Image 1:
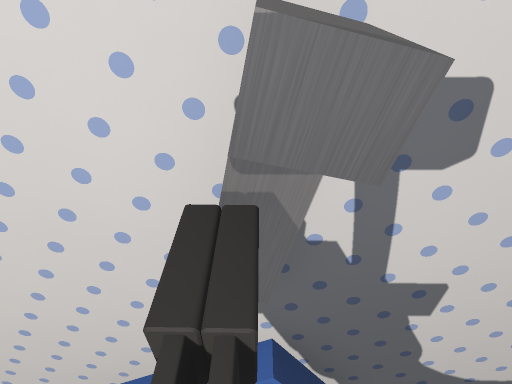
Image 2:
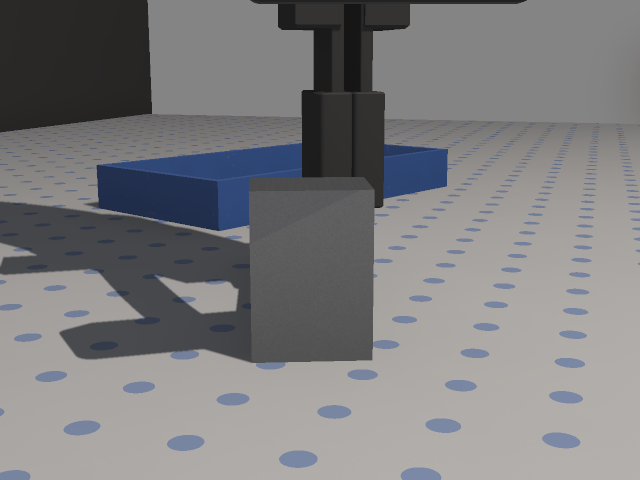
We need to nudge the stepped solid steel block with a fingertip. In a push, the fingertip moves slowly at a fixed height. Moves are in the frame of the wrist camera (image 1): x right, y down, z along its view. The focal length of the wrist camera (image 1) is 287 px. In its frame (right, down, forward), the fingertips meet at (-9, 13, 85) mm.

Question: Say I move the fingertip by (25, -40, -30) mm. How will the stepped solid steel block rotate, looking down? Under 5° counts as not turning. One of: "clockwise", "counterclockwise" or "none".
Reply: clockwise

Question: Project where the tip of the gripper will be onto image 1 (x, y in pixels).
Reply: (335, 51)

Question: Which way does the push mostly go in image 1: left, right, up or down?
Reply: up

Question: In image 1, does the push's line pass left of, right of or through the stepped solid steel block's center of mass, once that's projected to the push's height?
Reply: Left of it
